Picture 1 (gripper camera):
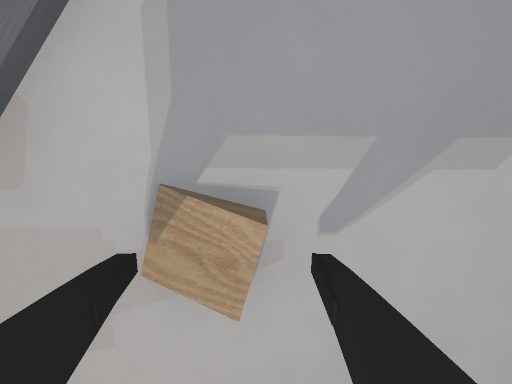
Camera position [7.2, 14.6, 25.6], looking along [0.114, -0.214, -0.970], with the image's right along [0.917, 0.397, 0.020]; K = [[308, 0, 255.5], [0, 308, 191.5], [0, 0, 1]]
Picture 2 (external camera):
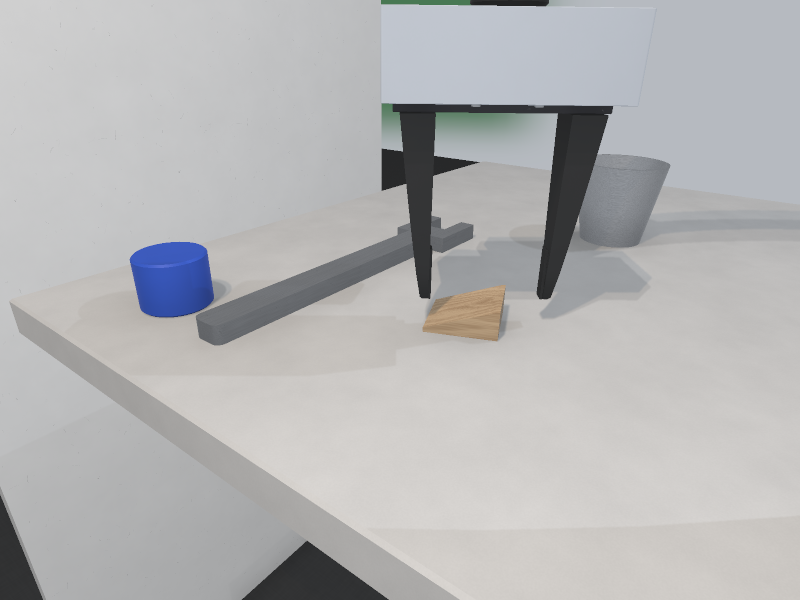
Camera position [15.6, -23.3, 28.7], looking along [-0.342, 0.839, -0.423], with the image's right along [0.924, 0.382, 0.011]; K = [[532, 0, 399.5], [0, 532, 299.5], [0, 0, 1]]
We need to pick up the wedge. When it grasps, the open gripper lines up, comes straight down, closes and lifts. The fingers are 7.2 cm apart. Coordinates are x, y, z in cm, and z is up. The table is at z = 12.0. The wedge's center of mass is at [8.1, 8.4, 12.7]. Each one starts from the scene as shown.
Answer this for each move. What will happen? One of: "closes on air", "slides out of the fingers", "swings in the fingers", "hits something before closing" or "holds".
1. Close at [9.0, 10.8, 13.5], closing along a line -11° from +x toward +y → slides out of the fingers
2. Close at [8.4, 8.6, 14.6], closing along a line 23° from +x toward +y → closes on air
